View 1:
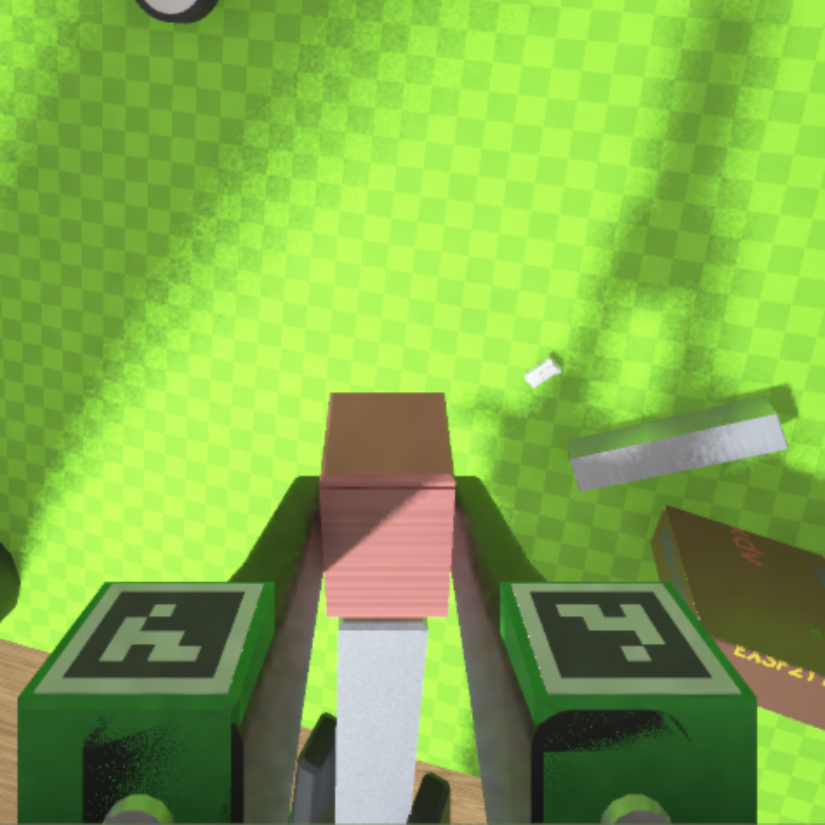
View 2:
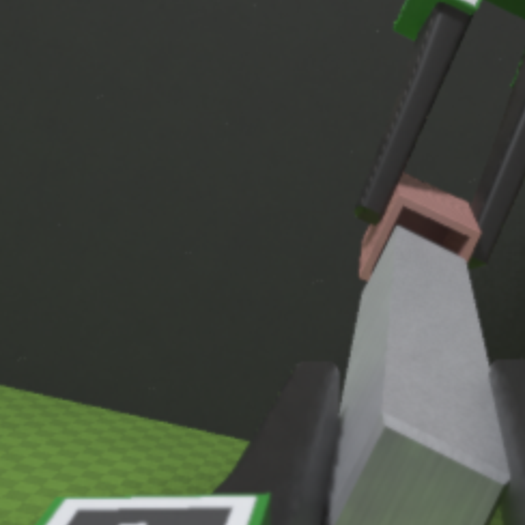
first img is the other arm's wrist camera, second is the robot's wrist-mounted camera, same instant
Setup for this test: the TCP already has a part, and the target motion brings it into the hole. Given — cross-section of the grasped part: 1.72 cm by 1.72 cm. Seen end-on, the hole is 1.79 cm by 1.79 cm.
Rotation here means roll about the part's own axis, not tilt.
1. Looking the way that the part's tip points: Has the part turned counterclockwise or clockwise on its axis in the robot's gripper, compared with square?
Clockwise

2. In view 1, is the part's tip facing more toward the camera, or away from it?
Toward

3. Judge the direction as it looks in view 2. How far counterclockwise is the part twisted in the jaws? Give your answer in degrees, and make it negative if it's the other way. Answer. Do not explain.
-27
